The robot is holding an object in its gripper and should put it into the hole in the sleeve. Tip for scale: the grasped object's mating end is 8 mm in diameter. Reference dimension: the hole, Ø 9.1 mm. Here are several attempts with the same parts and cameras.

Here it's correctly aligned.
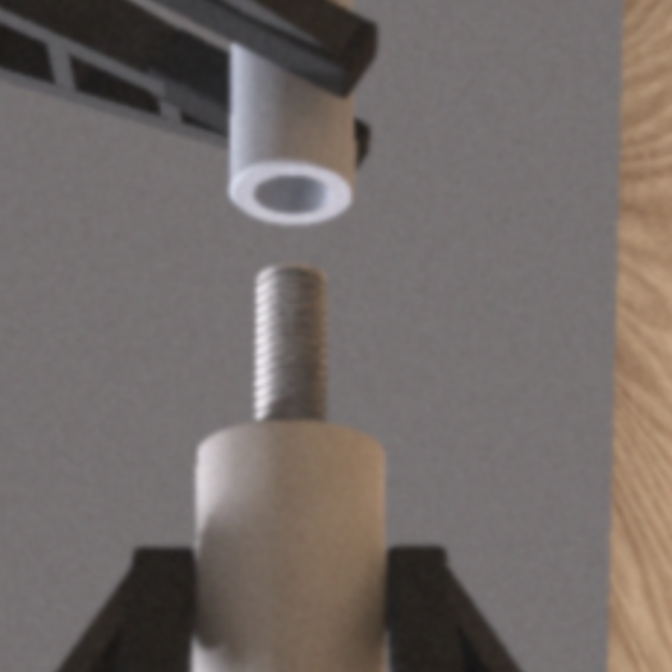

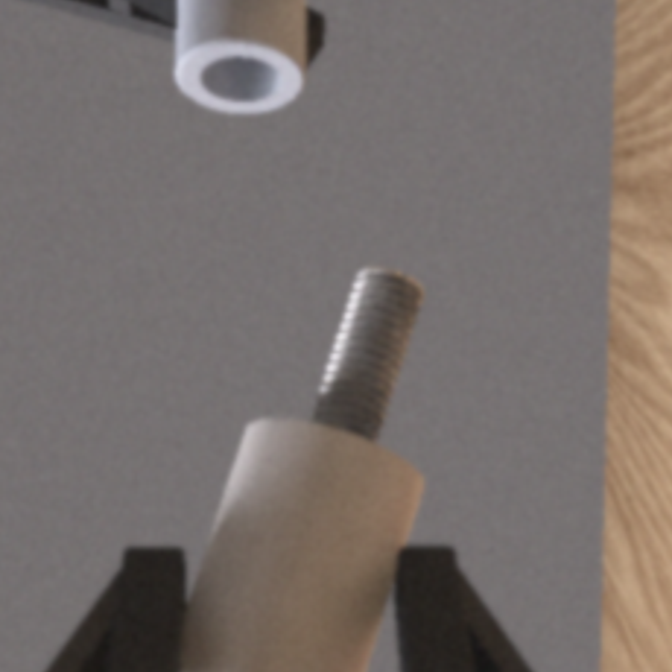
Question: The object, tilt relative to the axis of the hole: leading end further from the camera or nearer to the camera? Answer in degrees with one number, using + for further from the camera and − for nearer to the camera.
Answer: -4
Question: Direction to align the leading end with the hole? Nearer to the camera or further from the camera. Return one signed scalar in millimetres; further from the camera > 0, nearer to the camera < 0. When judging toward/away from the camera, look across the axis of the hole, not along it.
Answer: -9
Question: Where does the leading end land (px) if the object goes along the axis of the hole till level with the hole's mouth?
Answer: [389, 123]

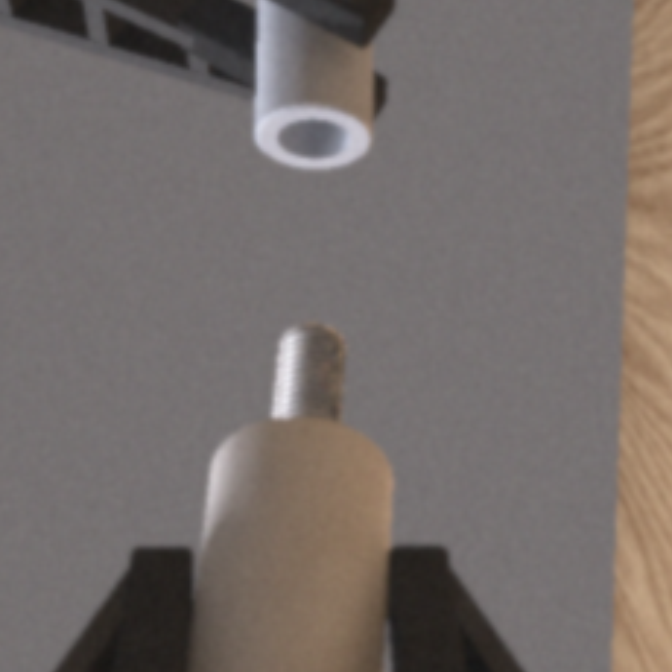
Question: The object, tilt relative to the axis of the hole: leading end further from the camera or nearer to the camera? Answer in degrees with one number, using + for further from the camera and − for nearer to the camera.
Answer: 21
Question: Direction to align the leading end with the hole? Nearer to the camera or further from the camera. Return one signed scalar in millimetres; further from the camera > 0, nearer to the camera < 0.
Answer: -5
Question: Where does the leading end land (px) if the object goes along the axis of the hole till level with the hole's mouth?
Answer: [315, 159]

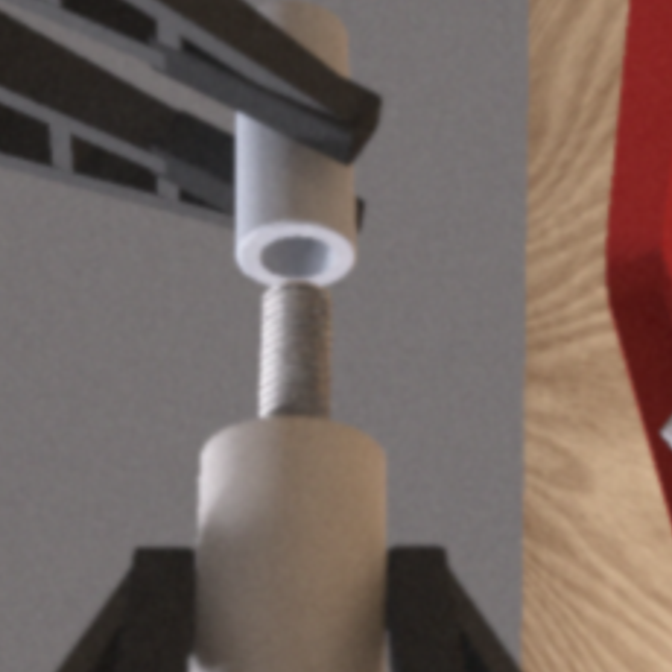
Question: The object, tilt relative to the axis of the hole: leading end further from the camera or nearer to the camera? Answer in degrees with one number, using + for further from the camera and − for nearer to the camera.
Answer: 1
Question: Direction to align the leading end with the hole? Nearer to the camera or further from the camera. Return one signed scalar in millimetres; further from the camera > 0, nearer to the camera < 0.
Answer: 4
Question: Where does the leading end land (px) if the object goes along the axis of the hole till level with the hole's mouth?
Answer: [296, 236]

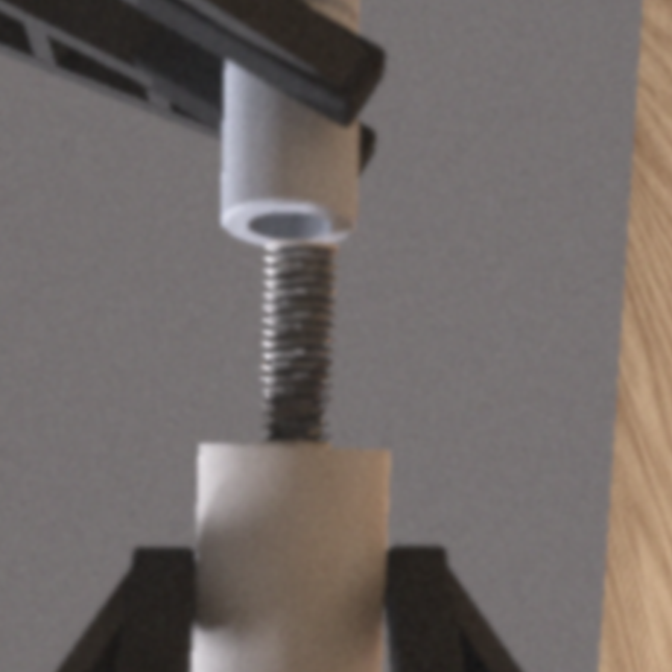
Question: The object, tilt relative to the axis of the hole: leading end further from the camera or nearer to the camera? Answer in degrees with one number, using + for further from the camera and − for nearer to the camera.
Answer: -12
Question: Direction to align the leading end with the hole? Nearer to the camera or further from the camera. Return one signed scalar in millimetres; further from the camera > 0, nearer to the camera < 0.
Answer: 0
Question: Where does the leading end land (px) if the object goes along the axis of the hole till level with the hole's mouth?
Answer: [302, 226]

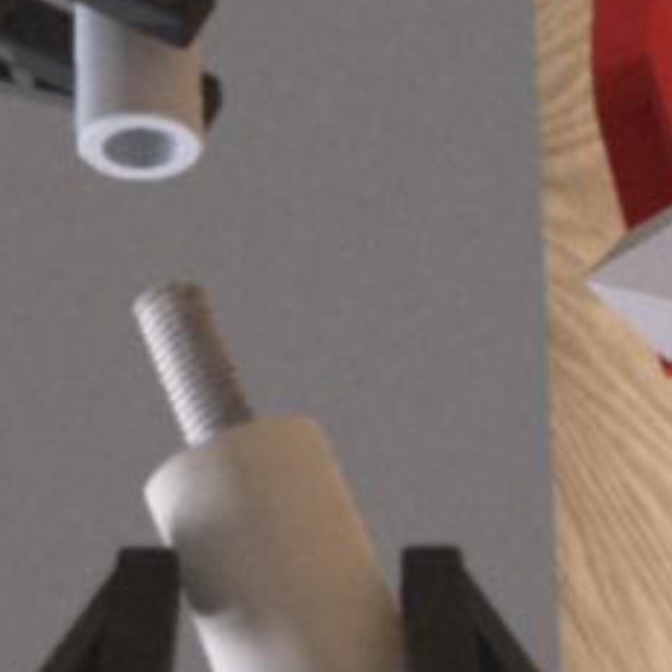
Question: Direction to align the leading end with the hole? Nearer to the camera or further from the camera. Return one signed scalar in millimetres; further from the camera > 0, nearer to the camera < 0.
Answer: 1
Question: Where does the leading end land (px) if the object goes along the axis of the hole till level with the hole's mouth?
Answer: [161, 145]

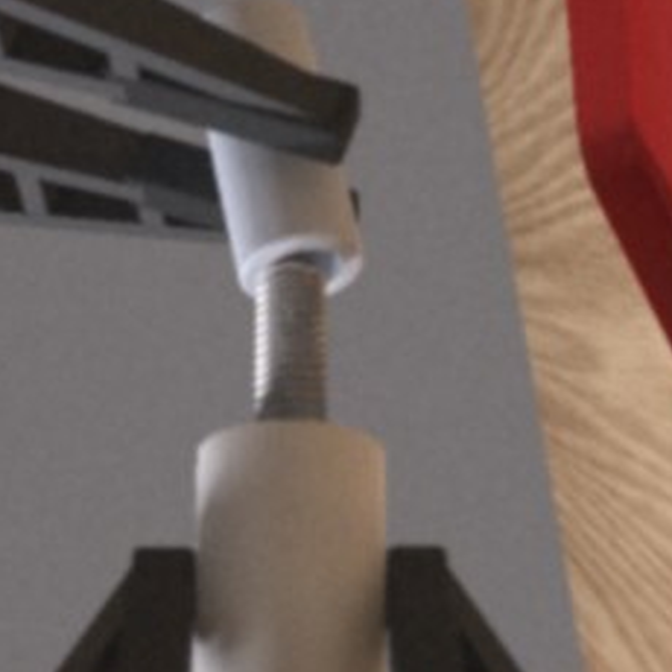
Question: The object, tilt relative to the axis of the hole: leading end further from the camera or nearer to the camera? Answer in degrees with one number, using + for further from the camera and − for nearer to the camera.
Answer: -3
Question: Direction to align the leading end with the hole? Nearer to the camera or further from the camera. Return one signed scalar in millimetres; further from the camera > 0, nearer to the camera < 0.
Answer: 0
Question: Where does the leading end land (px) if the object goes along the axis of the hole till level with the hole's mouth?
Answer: [290, 271]

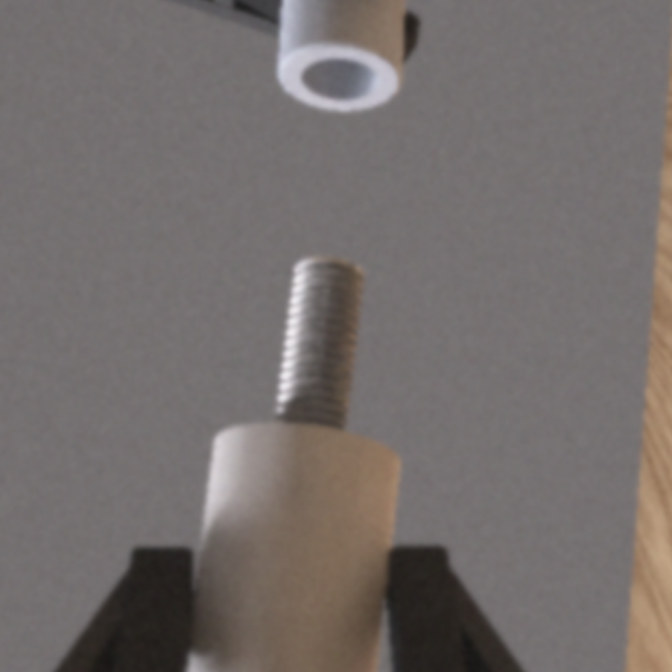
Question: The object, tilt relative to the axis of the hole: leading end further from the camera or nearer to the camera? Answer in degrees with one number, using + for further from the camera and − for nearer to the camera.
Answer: -3
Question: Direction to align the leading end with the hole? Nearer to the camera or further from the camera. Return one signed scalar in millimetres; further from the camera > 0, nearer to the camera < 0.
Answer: 0
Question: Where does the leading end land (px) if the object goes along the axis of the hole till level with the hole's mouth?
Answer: [339, 81]
